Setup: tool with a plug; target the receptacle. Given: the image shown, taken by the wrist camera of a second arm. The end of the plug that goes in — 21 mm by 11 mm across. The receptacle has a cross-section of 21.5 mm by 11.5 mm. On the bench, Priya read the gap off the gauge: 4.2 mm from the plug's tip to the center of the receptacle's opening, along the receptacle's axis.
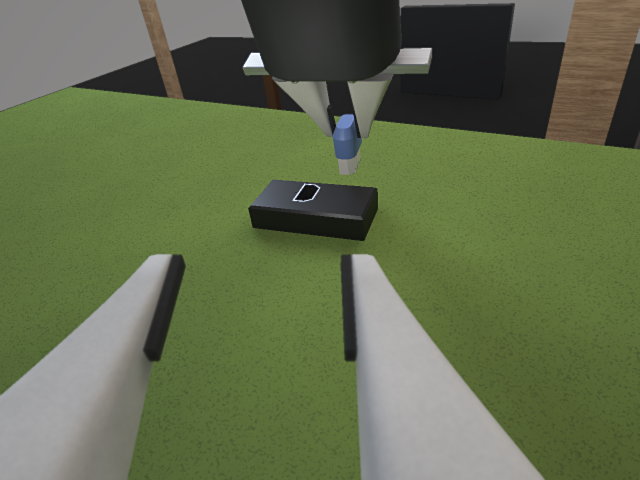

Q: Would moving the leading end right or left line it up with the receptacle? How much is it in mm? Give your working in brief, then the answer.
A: Leading end at (351, 166), receptacle at (307, 192)
Gap along the axis ≈ 4.2 mm
Pushed straight in, it lands at (351, 171)
Its miss has a component of 45.6 px right
Scale that way ≈ 1.4 px/mm
Offset = 45.6 / 1.4 = 32.6 mm
Answer: left, 32.6 mm
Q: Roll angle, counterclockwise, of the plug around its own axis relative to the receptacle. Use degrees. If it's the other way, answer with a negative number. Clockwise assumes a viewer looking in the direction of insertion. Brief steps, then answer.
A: Across its leading end, its midline runs from (343, 165) to (358, 166)
Matched to the receptacle, that would run from (343, 165) to (358, 166)
So it's rolled about 0°
Answer: 0
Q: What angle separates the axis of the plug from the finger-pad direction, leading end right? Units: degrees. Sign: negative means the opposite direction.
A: 0
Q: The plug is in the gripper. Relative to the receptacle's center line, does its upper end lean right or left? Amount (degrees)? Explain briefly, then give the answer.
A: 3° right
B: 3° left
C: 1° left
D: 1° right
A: Leading end at (351, 166)
30 mm back along its center line: (346, 130)
If it were straight, that would be at (348, 127)
The difference has a component of 2.2 px left
At about 1.46 px/mm, that's 2.2 / 1.46 = 1.5 mm
Its upper end leans asin(1.5 / 30) = 3° that way, so its leading end points right
Answer: B
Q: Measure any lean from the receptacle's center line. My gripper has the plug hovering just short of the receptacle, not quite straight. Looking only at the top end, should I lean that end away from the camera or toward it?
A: Away from the camera.
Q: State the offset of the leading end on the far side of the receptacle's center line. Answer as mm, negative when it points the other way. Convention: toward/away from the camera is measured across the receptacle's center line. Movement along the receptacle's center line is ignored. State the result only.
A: 24.4
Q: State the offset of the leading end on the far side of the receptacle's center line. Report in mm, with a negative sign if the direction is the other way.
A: 24.4
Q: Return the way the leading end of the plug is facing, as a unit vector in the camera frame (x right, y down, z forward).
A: [0.15, 0.71, 0.69]
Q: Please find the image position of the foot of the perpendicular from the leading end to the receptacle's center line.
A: (306, 187)
